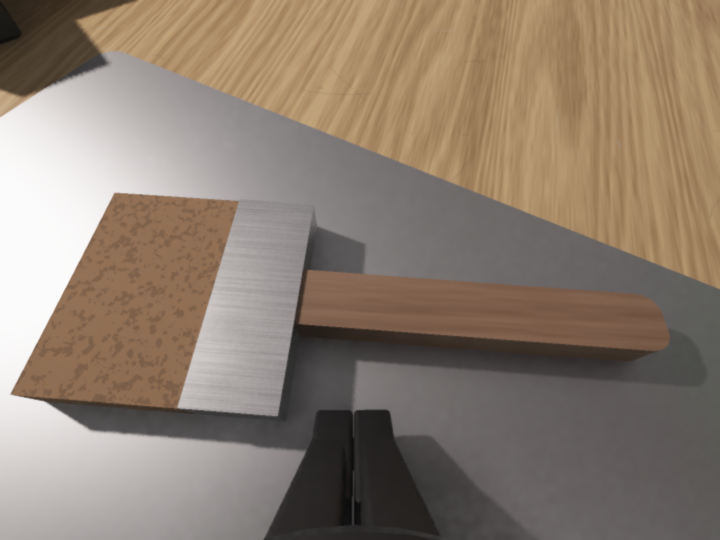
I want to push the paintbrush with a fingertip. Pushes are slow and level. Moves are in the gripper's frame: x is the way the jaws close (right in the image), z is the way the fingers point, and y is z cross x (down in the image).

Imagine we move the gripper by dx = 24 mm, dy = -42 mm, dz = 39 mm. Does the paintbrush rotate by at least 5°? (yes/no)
yes
